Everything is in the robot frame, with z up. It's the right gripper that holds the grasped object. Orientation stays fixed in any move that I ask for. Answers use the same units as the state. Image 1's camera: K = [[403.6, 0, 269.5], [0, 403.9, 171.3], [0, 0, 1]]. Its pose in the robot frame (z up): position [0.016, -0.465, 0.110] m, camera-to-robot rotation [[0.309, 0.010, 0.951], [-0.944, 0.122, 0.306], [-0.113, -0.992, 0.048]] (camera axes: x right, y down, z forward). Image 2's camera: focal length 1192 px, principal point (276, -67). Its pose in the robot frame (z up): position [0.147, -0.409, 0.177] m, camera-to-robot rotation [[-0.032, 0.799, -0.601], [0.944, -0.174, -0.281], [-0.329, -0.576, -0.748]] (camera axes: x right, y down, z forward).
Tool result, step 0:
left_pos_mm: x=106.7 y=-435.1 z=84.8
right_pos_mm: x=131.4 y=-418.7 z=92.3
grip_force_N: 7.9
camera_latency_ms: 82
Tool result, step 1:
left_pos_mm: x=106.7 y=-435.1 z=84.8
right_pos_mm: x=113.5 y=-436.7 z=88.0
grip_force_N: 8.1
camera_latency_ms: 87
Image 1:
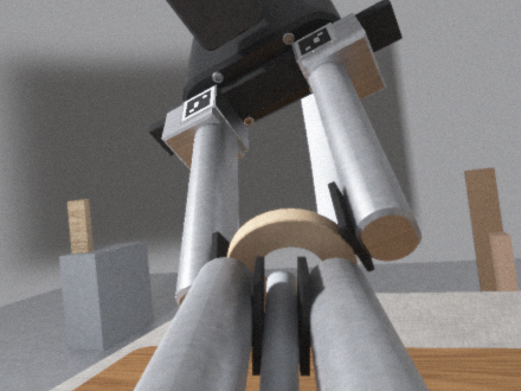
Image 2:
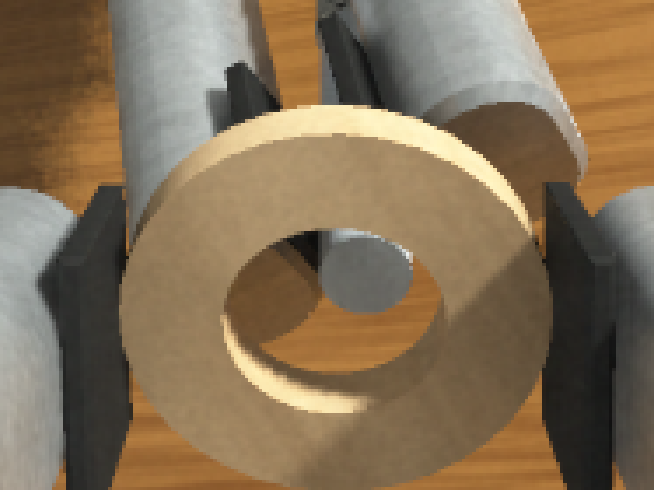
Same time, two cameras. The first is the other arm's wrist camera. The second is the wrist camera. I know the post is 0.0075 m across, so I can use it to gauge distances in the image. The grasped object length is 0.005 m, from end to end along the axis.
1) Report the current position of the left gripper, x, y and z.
x=106.7 y=-435.1 z=84.8
